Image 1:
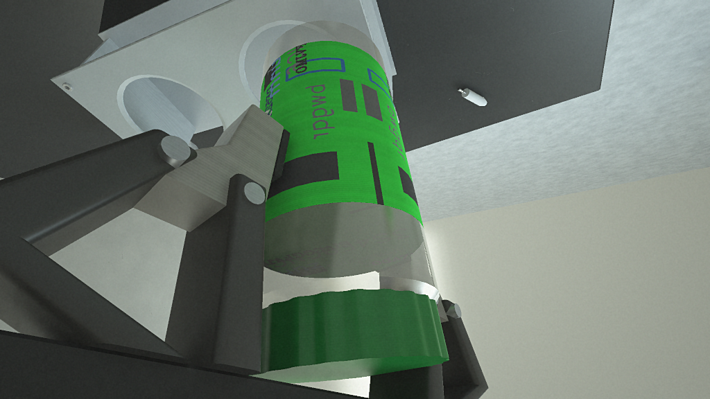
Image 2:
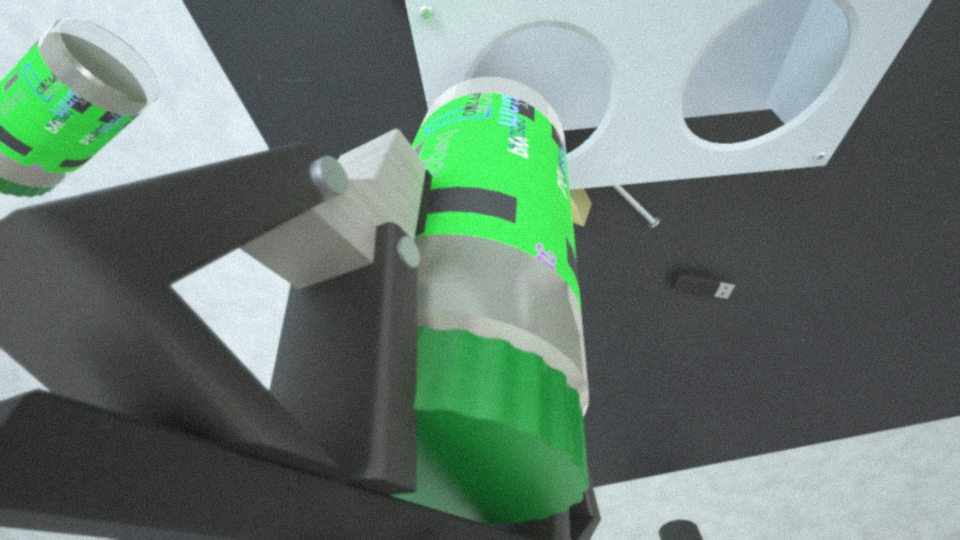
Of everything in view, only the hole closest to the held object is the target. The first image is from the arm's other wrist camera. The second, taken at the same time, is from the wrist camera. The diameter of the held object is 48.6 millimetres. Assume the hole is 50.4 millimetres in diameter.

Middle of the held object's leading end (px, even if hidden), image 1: (324, 77)
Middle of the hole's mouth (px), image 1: (298, 81)
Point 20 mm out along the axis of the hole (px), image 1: (291, 108)
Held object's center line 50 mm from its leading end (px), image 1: (332, 175)
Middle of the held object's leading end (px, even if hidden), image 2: (491, 148)
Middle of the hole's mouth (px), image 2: (538, 106)
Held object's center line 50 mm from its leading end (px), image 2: (476, 244)
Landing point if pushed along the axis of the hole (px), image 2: (490, 126)
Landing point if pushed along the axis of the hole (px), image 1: (328, 58)
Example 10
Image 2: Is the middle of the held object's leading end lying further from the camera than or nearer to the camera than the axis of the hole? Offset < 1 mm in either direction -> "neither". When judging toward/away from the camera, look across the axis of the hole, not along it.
Further
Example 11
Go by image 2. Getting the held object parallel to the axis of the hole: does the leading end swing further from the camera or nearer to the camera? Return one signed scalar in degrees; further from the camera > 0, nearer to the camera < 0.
-7.3
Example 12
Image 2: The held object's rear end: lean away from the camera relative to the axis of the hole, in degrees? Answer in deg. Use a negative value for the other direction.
-7.3
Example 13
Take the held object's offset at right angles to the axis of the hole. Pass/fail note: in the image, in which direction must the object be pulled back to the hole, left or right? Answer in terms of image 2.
Right
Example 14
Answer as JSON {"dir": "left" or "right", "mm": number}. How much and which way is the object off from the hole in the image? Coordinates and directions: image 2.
{"dir": "left", "mm": 17.7}
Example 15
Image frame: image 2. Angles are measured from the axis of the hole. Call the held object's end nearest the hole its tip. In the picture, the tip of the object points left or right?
right
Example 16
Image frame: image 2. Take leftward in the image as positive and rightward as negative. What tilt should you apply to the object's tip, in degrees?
5.8°
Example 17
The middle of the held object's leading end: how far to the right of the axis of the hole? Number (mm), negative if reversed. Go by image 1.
10.5
